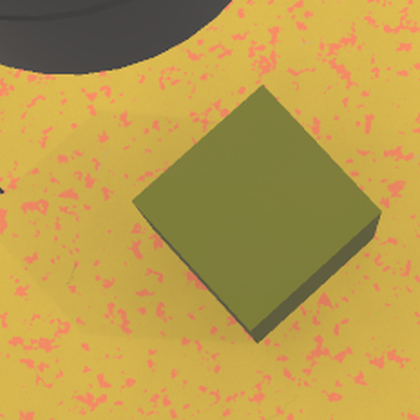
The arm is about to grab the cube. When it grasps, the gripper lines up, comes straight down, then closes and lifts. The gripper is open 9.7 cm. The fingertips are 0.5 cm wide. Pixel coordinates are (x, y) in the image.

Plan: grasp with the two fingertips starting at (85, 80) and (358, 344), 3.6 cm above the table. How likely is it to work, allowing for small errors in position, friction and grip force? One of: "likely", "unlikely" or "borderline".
likely
